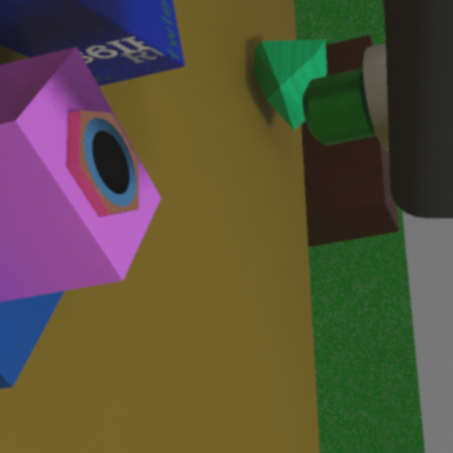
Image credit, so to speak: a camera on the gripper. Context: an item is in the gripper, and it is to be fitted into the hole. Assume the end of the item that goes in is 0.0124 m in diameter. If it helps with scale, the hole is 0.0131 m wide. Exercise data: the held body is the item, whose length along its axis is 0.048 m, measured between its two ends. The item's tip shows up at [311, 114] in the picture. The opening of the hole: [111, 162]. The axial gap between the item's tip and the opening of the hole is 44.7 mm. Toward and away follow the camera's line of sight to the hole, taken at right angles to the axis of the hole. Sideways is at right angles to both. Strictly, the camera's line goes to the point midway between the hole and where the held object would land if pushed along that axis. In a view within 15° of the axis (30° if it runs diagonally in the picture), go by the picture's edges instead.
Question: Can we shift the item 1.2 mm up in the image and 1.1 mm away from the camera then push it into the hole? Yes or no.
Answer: No. That move goes the wrong way. Swing the item's back end 4.7° away from the camera, pivoting on its leading end. Shift the item 1.2 mm down in the image and 1.1 mm away from the camera. Then guide it straight in.
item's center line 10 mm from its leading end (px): [359, 104]
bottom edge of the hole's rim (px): [121, 194]
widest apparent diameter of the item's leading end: 47 px
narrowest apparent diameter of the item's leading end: 14 px
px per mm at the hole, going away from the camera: 2.4
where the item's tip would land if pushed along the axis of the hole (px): [106, 157]
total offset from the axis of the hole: 1.7 mm
